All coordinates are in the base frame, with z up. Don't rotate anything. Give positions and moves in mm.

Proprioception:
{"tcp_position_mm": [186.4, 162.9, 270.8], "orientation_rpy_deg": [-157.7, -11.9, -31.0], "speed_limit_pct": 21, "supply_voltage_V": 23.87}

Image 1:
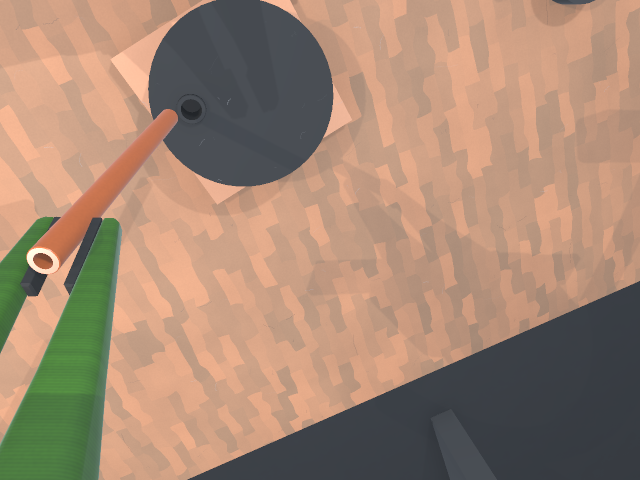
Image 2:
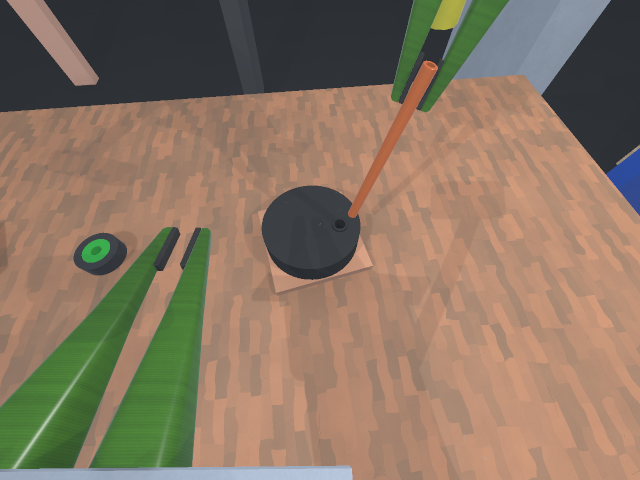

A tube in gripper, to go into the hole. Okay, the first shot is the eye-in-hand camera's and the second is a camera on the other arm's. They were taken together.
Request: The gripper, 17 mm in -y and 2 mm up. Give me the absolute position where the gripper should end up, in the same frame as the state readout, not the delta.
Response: [186.4, 145.9, 272.8]
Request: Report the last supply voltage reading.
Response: 23.87 V
